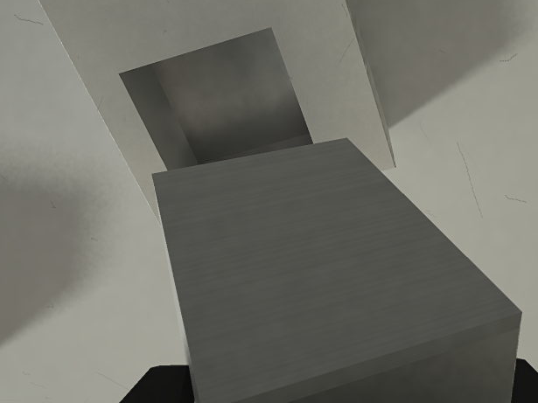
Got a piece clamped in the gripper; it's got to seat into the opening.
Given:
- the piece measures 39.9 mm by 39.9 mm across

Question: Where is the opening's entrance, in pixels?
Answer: [224, 121]

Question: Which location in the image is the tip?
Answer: [260, 235]

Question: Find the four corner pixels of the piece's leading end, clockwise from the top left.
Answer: [158, 175], [339, 141], [343, 284], [184, 327]

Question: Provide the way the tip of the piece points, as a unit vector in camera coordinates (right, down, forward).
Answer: [-0.35, -0.38, 0.86]

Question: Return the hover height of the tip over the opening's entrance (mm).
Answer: 36 mm

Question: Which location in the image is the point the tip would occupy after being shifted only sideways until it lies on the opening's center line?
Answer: [197, 197]

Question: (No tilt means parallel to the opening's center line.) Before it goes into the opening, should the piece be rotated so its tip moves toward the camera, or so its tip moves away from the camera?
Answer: It should be rotated so its tip moves toward the camera.

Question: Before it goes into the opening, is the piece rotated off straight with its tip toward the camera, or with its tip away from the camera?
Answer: It's rotated with its tip away from the camera.

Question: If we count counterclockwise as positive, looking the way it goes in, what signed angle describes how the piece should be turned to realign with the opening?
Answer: 16°

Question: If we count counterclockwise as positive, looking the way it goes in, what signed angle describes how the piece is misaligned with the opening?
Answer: -16°

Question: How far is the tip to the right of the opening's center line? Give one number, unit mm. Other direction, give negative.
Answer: 15

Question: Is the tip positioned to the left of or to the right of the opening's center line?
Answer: Right

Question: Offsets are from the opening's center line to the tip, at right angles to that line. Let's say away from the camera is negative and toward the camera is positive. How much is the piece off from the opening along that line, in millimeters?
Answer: -6 mm
